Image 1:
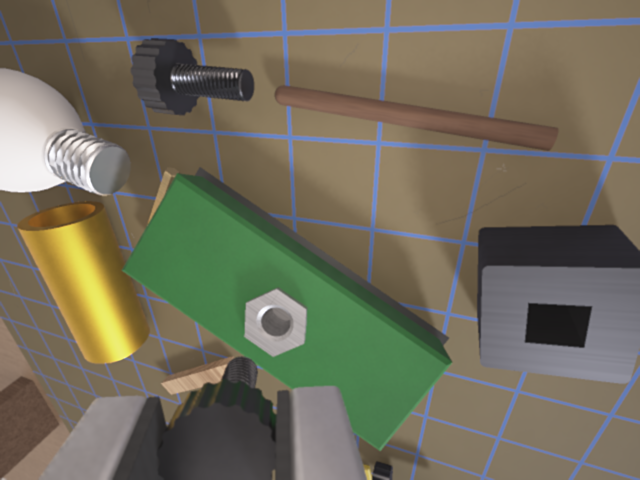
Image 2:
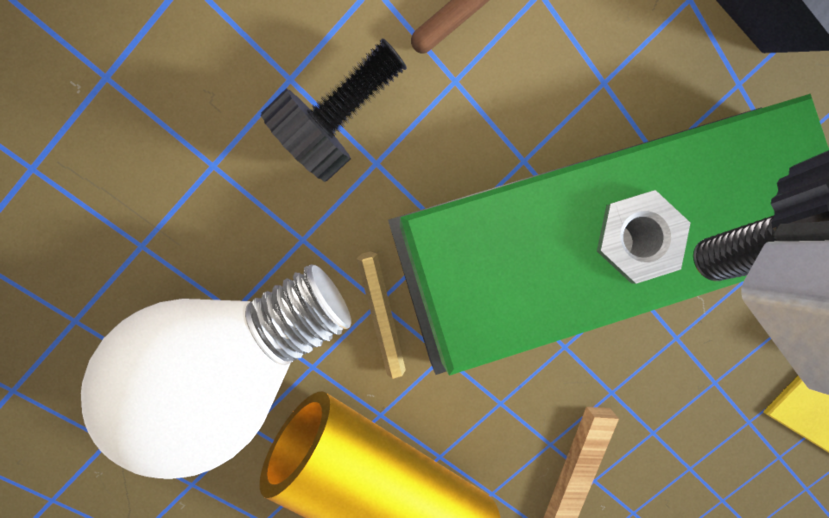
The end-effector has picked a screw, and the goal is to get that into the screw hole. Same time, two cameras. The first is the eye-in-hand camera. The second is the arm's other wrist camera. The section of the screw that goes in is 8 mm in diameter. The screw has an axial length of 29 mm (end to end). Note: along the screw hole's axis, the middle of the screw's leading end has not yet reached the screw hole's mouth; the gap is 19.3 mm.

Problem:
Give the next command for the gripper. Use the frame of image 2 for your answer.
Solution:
Tilt the screw's back end 8.3° toward the bottom of the picture and 8.3° toward the viewer, pivoting on its tip. Shift the screw 0.61 cm toward the top of the picture and 0.08 cm toward the viewer. Then push it straight in.
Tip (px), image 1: x=241, y=370
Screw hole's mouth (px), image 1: x=274, y=323
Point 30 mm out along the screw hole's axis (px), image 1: x=240, y=374
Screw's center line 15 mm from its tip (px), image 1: x=231, y=407
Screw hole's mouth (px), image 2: x=645, y=236
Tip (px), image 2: x=711, y=259
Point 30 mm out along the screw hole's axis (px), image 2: x=746, y=217
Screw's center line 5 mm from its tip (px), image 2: x=734, y=253
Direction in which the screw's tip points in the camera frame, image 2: [-0.16, 0.20, 0.97]
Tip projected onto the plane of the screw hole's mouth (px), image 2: x=653, y=264
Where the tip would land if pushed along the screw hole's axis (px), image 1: x=263, y=338
